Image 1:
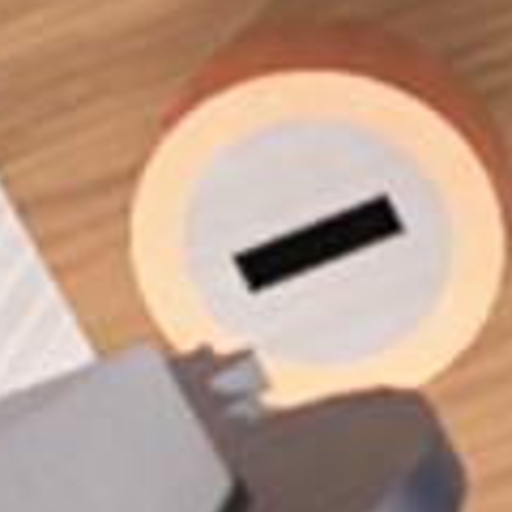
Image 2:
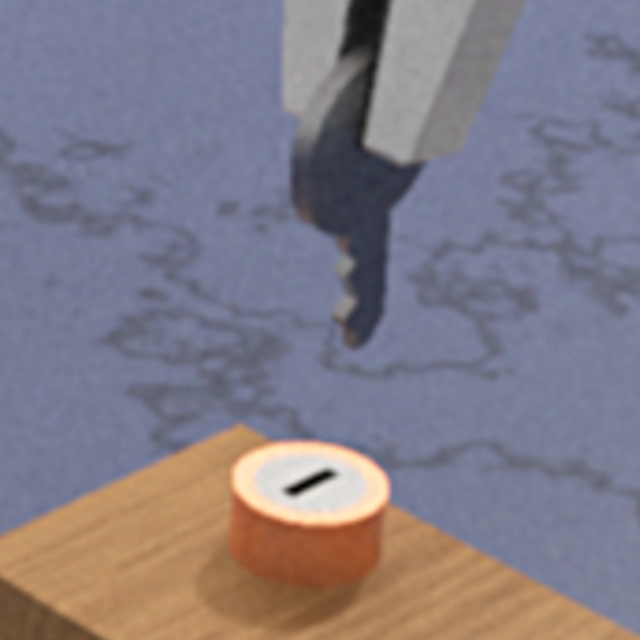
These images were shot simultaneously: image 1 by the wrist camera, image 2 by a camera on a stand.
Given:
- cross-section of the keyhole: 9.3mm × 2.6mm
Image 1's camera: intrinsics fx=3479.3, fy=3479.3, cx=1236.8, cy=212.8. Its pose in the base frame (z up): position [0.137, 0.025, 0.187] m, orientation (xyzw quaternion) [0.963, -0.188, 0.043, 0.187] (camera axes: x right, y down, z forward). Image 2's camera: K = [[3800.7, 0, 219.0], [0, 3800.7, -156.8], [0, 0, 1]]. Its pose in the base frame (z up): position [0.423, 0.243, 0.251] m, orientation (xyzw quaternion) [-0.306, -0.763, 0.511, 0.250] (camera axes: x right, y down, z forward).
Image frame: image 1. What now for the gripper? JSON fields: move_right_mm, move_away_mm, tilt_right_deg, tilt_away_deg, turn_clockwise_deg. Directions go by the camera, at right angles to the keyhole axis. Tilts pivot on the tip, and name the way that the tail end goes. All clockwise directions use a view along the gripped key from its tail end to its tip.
{"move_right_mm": 4.3, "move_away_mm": -0.4, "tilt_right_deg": -3, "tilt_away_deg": 8, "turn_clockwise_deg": 1}
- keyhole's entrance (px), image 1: (318,243)
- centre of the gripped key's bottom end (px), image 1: (194,369)
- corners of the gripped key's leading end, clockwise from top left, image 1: (160,363), (209,340), (229,375), (180,399)
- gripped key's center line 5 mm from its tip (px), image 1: (191,398)
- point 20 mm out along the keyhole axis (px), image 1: (282,384)
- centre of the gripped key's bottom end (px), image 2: (355,343)
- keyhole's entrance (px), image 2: (310,482)
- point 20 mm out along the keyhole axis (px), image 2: (322,345)
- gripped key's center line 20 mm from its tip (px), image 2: (362,213)
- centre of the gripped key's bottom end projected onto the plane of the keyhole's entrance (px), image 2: (342,481)
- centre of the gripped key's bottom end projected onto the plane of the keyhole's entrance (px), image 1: (239,228)
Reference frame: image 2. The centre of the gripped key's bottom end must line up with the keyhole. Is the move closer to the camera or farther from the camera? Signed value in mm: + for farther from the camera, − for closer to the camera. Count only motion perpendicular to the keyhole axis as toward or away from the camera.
-1.1
